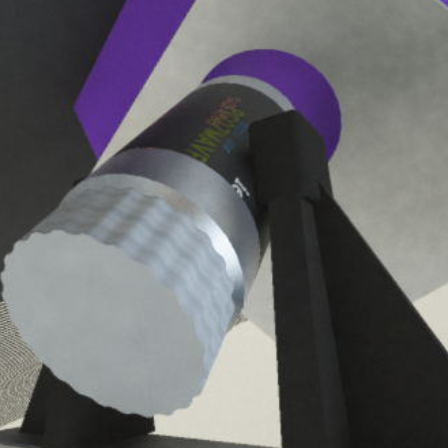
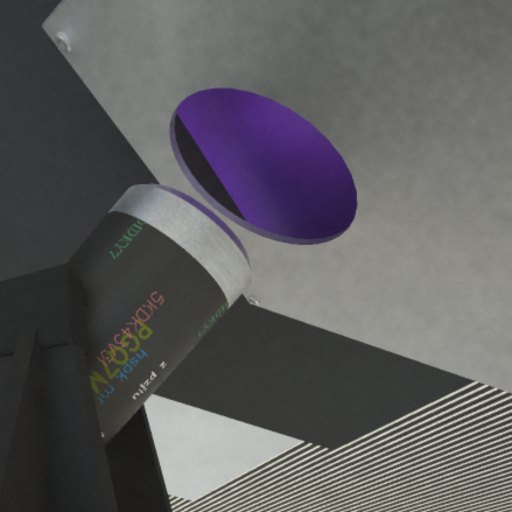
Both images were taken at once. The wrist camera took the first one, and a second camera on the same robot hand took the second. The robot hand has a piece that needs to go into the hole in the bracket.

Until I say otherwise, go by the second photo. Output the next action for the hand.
It's lined up and straight, so guide it straight in.
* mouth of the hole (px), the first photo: (260, 125)
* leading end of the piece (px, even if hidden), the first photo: (237, 138)
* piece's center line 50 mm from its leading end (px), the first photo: (157, 246)
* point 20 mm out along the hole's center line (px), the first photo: (241, 153)
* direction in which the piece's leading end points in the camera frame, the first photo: [0.43, -0.46, 0.78]
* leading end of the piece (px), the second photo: (190, 233)
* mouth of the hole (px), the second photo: (250, 176)
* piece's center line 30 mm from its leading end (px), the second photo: (99, 338)
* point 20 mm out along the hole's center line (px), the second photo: (184, 252)
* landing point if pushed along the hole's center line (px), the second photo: (239, 176)
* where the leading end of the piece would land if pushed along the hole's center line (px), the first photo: (252, 118)
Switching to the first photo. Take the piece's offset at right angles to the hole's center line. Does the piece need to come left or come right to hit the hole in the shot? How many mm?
Right, 3 mm
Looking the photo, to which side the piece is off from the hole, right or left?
Left
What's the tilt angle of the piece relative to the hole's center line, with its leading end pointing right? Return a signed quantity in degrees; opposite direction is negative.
0
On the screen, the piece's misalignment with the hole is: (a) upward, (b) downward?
(a) upward
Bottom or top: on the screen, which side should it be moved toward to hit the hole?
bottom
